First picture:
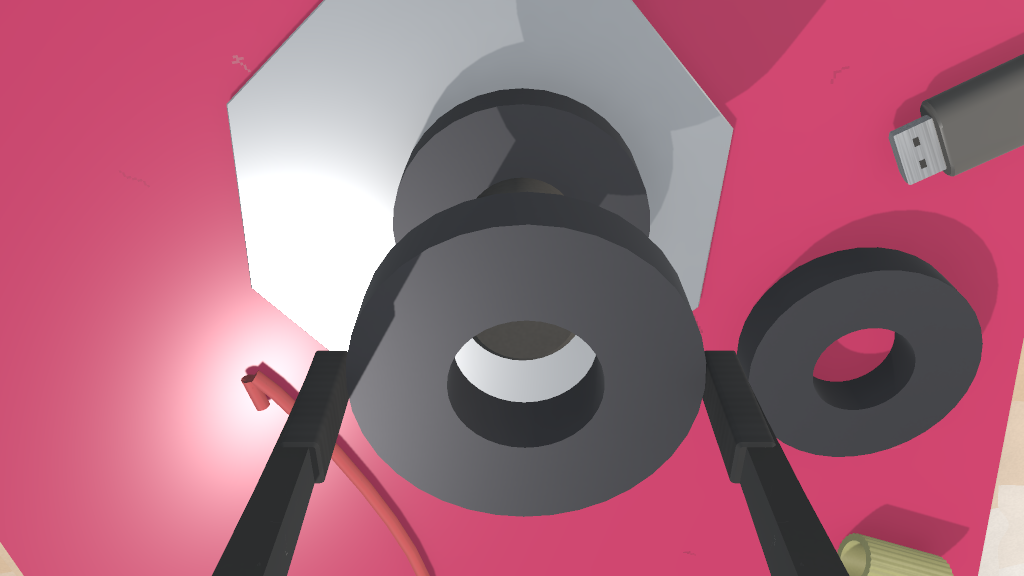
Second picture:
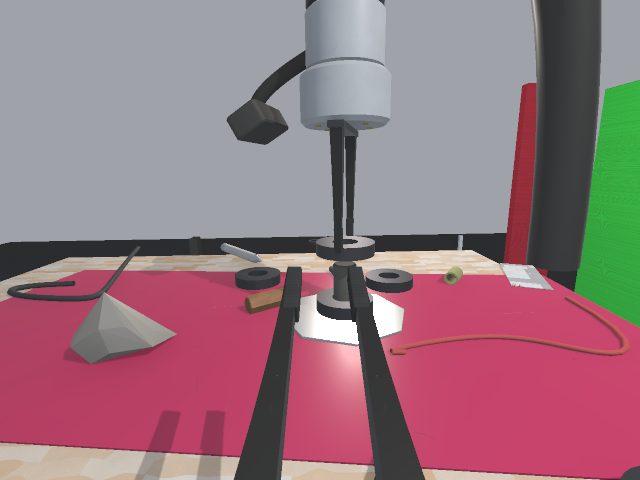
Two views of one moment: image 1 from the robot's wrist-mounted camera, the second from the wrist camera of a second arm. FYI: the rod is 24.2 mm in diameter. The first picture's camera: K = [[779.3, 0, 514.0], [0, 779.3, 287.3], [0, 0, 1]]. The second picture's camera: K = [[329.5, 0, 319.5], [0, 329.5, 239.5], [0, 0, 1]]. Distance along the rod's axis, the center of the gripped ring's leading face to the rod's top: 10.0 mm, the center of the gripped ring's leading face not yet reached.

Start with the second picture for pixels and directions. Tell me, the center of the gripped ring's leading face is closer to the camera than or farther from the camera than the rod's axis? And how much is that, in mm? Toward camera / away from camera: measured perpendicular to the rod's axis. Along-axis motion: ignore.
Farther, 0.2 mm
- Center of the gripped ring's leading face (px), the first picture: (524, 344)
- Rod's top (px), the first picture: (523, 314)
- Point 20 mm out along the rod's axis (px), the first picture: (524, 375)
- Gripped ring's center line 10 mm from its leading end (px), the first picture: (525, 377)
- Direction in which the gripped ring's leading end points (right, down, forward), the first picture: [0.00, -0.50, 0.87]
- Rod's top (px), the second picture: (344, 263)
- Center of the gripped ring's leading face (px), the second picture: (345, 253)
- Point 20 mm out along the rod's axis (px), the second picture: (344, 244)
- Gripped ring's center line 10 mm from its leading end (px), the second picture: (345, 244)
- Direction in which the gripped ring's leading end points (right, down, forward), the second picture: [0.01, 0.98, 0.21]
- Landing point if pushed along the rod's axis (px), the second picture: (345, 262)
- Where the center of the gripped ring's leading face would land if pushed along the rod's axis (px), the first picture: (524, 315)
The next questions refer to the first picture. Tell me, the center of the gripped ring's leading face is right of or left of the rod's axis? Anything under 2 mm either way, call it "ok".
ok
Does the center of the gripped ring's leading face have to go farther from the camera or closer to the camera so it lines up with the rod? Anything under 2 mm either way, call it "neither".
neither
